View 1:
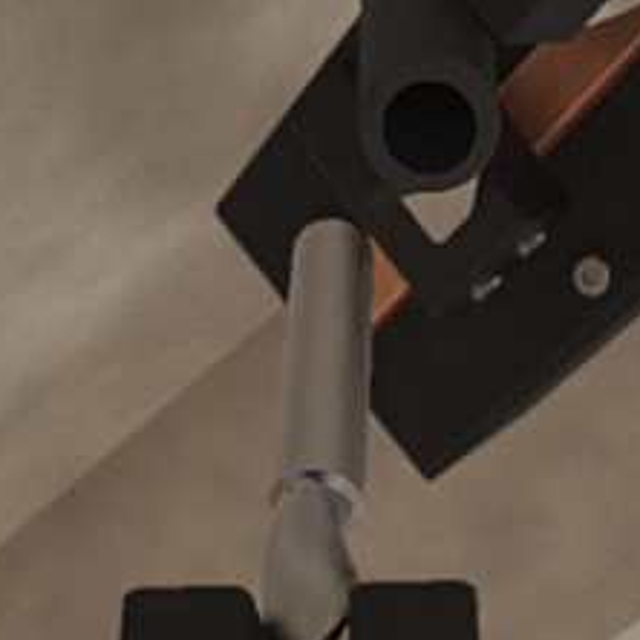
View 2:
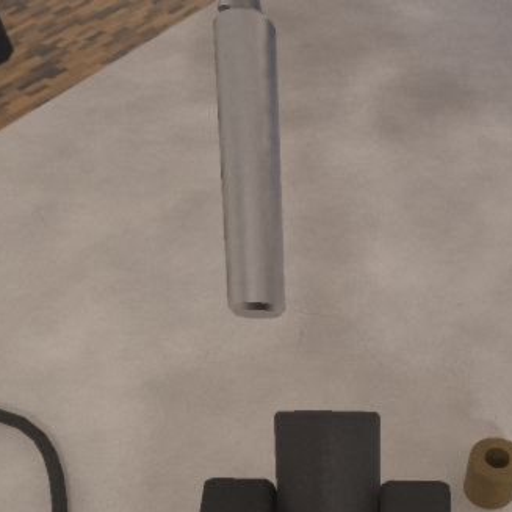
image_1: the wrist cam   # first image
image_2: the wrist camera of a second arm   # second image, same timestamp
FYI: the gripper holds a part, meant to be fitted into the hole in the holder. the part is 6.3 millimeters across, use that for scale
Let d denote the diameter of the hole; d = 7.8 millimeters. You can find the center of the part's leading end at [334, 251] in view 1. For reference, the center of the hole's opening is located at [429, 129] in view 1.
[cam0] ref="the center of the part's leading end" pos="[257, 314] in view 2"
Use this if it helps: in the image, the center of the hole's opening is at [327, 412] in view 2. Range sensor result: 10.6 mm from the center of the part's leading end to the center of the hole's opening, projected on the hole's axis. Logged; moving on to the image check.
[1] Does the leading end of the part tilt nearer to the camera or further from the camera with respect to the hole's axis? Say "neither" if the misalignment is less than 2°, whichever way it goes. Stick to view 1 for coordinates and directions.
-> neither
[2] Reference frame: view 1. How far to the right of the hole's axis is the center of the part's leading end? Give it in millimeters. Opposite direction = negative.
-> -8
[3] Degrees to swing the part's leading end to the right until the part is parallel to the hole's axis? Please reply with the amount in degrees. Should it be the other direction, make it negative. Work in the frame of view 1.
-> -1
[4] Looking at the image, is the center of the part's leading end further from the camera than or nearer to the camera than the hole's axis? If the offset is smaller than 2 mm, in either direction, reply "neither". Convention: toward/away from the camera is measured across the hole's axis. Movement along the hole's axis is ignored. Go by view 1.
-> further
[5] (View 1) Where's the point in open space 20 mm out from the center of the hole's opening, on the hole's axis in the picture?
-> [435, 282]
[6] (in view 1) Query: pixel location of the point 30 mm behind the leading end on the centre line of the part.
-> [314, 531]
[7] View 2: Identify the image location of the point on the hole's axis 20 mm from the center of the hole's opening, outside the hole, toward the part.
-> [324, 212]
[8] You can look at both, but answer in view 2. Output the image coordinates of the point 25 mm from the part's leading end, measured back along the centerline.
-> [246, 58]
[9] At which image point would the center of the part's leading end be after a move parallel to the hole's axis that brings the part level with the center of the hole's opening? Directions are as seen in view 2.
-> [261, 412]
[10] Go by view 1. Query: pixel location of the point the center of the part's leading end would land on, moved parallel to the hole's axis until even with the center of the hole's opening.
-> [337, 174]
